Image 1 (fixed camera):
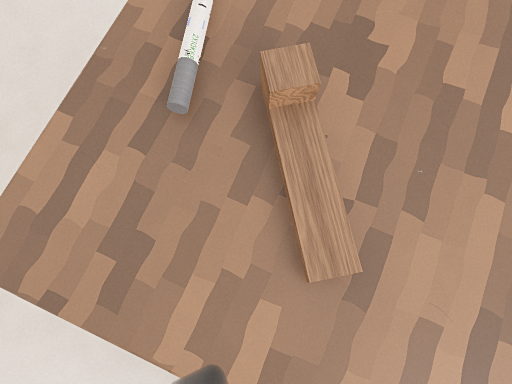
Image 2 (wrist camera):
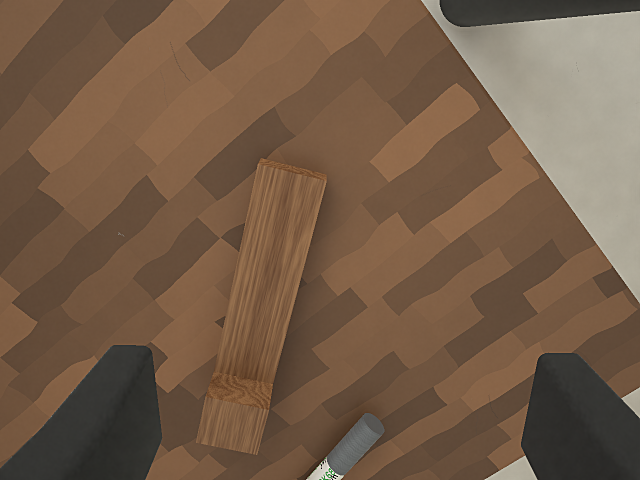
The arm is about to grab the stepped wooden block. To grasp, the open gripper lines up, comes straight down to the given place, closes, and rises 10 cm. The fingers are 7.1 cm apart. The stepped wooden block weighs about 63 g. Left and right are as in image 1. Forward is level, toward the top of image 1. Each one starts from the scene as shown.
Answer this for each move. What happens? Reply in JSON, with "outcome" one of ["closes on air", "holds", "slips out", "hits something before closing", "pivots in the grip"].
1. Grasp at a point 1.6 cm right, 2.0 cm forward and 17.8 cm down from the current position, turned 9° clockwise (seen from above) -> {"outcome": "holds"}
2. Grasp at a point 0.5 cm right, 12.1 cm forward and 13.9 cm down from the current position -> {"outcome": "closes on air"}
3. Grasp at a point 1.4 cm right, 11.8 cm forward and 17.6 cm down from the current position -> {"outcome": "hits something before closing"}
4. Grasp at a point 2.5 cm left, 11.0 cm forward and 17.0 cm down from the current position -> {"outcome": "hits something before closing"}
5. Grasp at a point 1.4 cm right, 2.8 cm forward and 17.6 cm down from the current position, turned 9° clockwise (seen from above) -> {"outcome": "holds"}
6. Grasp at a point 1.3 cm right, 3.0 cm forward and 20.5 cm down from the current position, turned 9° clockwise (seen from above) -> {"outcome": "hits something before closing"}
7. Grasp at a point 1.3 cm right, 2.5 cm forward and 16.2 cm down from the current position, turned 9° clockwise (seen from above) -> {"outcome": "closes on air"}
